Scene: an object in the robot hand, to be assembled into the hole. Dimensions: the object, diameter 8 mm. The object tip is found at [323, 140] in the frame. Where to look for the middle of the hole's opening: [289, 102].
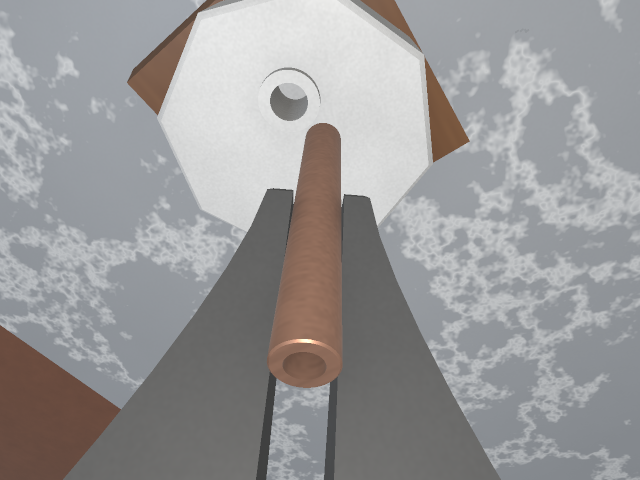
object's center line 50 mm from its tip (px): [310, 291]
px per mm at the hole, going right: 4.4
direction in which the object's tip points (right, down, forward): [0.04, -0.58, 0.81]
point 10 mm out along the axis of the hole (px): [284, 117]
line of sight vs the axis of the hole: 18 degrees
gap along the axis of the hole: 6 mm
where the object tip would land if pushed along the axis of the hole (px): [323, 129]
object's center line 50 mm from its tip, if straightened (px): [314, 291]
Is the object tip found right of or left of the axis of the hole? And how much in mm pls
right, 9 mm
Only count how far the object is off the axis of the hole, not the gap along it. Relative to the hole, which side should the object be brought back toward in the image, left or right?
Left
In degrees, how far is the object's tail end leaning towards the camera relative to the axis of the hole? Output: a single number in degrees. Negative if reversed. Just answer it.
0
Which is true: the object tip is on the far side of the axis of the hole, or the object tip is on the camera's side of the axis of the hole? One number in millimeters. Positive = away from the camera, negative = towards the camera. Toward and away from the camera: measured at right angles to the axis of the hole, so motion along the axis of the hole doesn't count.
+5
